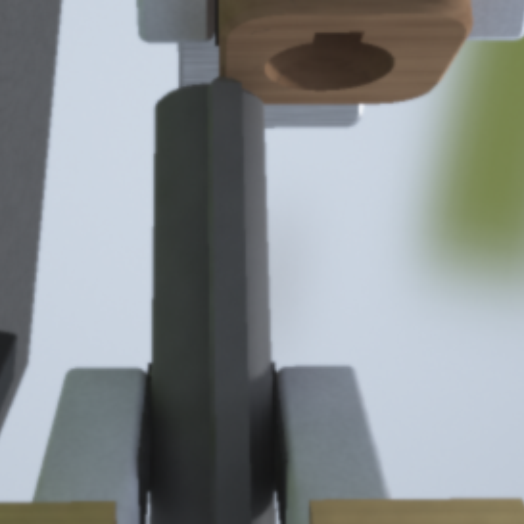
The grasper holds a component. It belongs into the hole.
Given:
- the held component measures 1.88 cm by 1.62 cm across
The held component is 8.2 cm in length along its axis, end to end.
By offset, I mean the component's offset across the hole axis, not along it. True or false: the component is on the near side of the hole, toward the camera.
False

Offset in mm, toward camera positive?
-5 mm

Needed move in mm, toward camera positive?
5 mm

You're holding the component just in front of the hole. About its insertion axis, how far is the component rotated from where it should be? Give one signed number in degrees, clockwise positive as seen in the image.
+13.4°

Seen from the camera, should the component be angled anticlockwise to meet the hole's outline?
Yes

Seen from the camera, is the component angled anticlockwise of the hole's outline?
No

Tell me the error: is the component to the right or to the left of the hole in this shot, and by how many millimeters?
To the left, 18 millimeters
